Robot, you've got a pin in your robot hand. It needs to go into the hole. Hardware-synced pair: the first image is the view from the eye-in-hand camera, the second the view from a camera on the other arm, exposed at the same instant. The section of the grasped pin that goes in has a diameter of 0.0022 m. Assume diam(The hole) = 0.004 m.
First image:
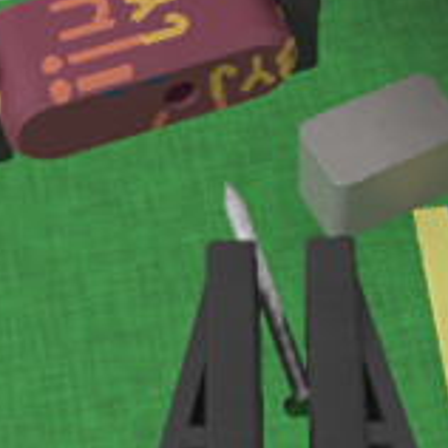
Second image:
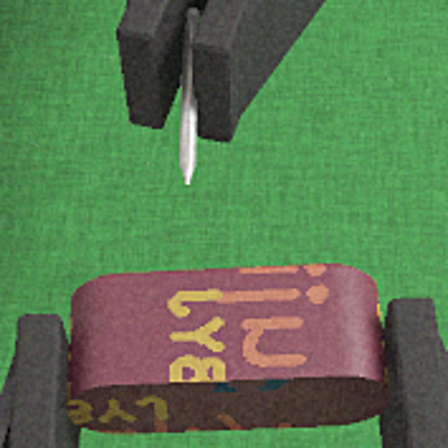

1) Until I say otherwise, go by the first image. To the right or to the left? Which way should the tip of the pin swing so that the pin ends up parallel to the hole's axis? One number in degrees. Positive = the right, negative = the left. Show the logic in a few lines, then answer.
Tip at (226, 183)
20 mm back along its center line: (279, 329)
If it were straight, that would be at (285, 327)
The difference has a component of 6.2 px to the left
At about 9.19 px/mm, that's 6.2 / 9.19 = 0.7 mm
Its rear end leans asin(0.7 / 20) = 2° that way, so its tip points to the right
Final answer: -2
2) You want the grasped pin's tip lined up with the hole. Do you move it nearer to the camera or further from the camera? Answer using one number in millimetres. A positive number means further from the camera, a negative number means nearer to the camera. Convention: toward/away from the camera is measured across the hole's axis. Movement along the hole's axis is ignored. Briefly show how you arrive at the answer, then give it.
The first image: tip at (226, 183), hole at (181, 95)
The second image: tip at (187, 184), hole at (197, 291)
Let g be the gap along the axis, d the offset away from the first image's camera, and s the offset to the right in the first image
s ≈ 1.1 mm
In the first image it looks 11.5 mm out along the axis: 0.8 g + 0.6 d = 11.5
In the second image it looks 13.9 mm out along the axis: 0.84 g - 0.54 d + 0.07 s = 13.9
Solving: g = 15.5 mm, d = -1.5 mm
Final answer: 1.5
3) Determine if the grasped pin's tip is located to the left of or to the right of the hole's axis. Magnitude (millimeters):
right, 1.1 mm
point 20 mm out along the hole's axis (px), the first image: (233, 224)
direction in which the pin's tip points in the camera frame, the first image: [-0.29, -0.83, 0.48]
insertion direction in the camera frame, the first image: [-0.32, -0.82, 0.47]
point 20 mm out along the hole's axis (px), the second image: (193, 165)
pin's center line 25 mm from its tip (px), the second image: (190, 44)
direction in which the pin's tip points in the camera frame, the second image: [-0.02, 0.87, -0.49]
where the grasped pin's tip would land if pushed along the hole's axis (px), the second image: (189, 284)
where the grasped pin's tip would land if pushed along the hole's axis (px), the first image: (186, 84)
